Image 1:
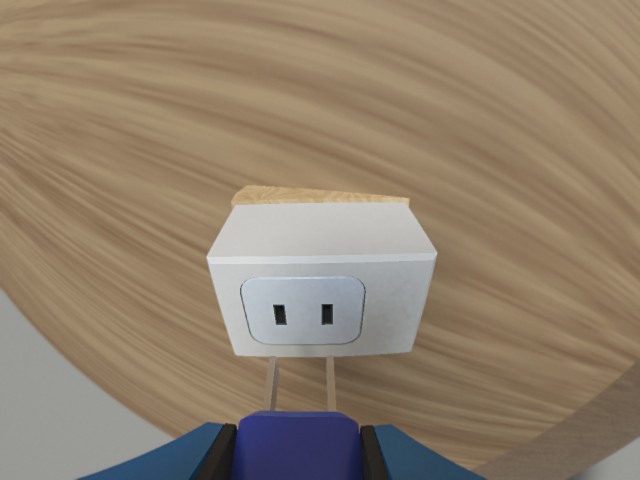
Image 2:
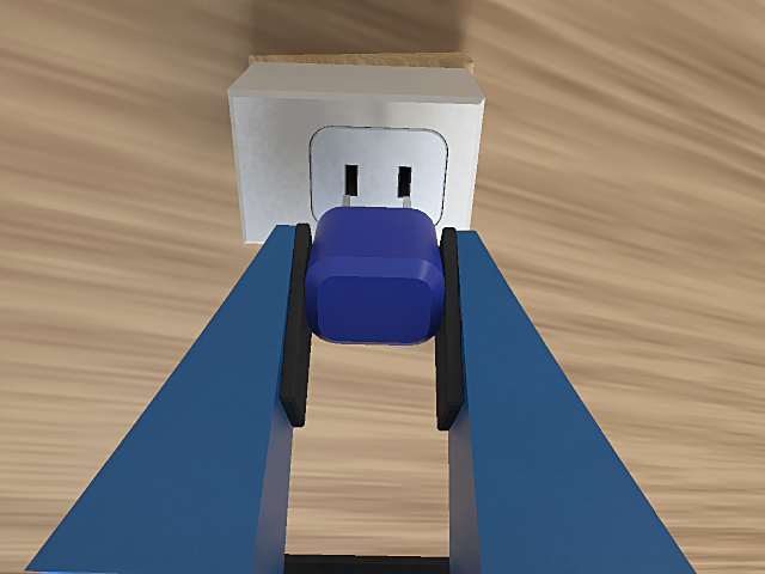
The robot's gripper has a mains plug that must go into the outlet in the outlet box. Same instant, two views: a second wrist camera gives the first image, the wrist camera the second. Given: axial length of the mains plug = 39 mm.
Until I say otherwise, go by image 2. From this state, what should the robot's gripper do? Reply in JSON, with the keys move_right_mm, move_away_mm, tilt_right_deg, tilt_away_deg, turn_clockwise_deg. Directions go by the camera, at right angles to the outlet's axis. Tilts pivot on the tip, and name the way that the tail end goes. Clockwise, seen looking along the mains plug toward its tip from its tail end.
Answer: {"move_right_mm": 0.1, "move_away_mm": 0.0, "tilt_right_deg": 0, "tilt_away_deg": 0, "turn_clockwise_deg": 0}
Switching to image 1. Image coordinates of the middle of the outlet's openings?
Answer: [303, 315]
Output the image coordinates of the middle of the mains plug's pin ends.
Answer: [302, 363]
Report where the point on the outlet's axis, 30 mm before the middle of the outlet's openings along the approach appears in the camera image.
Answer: [299, 416]
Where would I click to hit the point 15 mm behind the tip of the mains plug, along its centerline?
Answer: [299, 421]
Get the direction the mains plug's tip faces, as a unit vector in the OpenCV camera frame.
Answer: [-0.01, -0.50, 0.86]
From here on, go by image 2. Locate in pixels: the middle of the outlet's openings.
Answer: [377, 181]
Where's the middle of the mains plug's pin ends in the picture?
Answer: [376, 209]
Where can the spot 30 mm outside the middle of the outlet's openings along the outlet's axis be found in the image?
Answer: [376, 238]
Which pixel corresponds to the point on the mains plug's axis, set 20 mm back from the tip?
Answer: [375, 252]
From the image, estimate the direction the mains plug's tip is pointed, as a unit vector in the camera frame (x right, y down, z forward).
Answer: [0.00, -0.52, 0.85]
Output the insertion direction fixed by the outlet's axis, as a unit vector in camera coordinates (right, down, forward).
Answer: [0.00, -0.52, 0.85]
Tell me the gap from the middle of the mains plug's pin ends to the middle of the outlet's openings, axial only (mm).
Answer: 16
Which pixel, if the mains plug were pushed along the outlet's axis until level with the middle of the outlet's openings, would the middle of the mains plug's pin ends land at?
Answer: [377, 181]
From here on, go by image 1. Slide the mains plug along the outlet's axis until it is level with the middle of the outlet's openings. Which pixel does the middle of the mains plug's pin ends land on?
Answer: [303, 315]
